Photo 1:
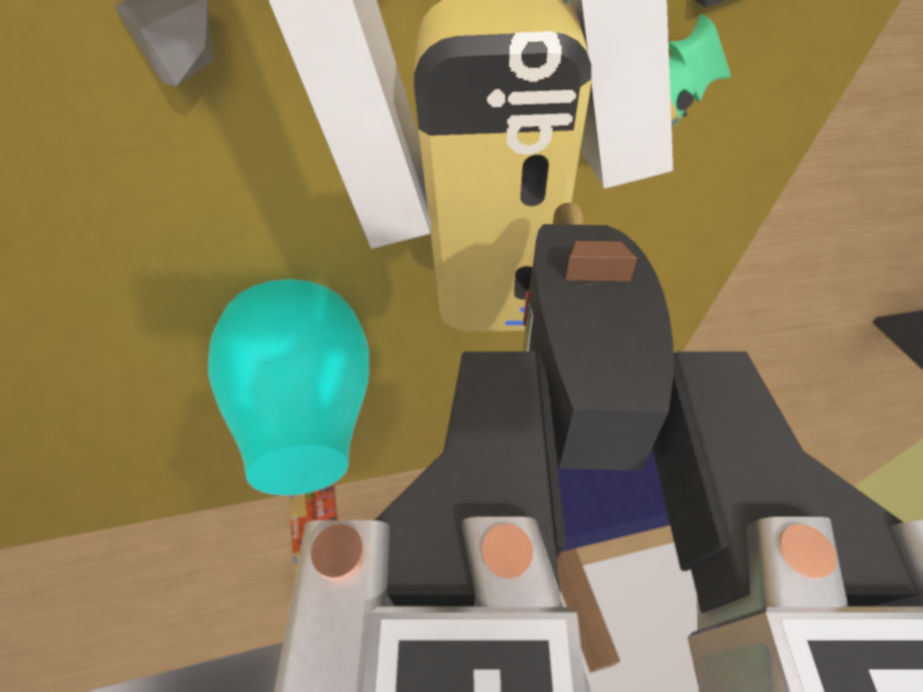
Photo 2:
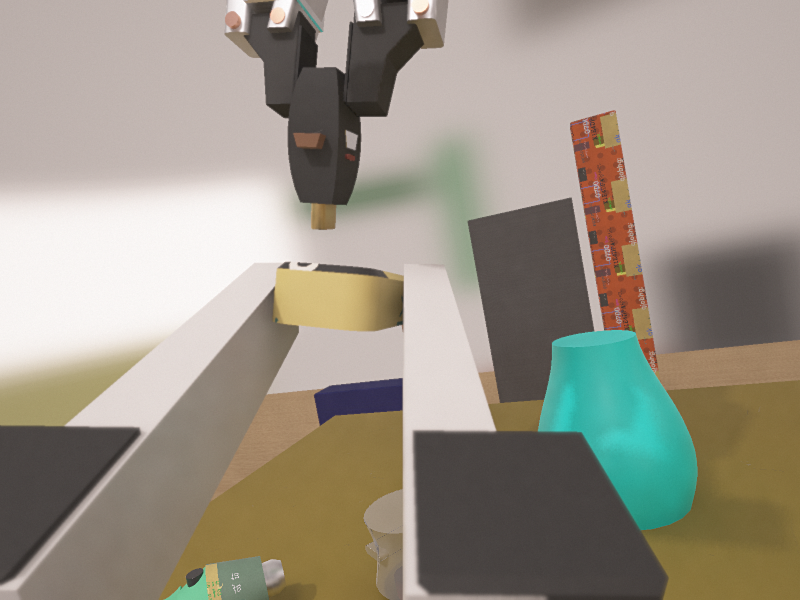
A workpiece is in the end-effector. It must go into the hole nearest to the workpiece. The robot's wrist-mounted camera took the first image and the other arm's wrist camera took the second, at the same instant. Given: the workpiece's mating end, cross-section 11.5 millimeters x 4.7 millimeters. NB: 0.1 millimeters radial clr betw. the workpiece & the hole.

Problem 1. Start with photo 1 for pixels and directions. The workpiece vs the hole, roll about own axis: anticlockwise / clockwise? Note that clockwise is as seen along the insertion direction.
clockwise
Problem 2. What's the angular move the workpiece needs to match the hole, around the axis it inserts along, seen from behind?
2.3 degrees counterclockwise
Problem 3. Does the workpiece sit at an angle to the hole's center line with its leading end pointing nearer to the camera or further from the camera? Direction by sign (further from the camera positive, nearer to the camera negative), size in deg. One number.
10.4
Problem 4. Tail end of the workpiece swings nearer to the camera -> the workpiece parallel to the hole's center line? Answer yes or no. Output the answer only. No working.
no
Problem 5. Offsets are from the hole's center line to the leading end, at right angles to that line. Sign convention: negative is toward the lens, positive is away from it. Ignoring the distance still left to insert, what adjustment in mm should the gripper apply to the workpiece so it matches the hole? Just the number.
-2
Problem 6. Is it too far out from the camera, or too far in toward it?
Too far out from the camera, 2 mm.
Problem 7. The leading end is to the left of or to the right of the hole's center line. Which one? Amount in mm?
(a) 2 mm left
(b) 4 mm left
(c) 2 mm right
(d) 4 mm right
d
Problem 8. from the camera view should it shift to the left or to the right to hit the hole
to the left
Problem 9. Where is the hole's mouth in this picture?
(534, 181)
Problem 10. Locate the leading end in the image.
(564, 230)
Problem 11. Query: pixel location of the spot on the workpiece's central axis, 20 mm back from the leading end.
(579, 302)
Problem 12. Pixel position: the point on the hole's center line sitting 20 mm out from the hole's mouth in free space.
(544, 257)
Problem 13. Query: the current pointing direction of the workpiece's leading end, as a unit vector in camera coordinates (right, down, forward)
[0.03, -0.70, 0.71]
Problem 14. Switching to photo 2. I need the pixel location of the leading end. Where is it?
(323, 228)
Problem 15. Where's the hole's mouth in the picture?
(331, 268)
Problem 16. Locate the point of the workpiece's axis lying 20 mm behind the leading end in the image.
(325, 162)
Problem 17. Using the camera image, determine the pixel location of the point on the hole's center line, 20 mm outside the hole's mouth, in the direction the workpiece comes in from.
(337, 202)
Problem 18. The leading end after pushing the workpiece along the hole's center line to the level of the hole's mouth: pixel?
(320, 267)
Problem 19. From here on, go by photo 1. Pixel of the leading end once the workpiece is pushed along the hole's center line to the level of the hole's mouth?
(556, 187)
